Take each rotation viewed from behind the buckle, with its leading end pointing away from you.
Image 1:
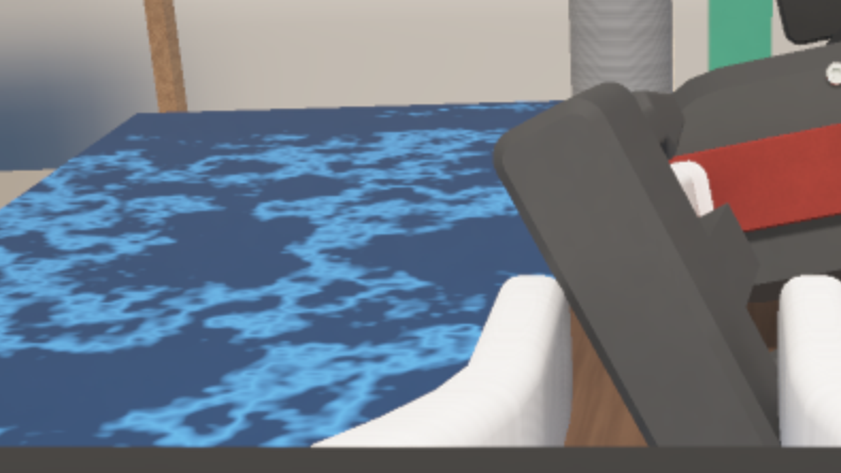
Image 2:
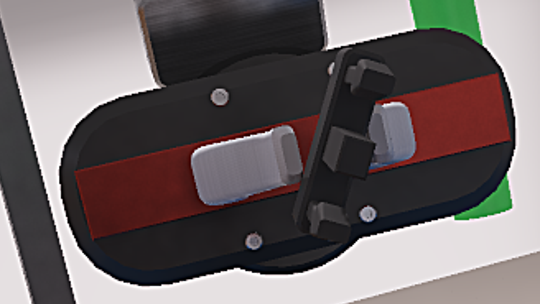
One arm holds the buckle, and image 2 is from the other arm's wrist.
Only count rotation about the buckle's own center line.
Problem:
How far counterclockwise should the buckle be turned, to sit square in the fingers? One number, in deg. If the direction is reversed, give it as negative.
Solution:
-28
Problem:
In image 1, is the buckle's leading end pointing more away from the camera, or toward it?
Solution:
Away
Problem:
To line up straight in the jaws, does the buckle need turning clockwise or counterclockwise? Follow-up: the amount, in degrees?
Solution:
28 degrees clockwise
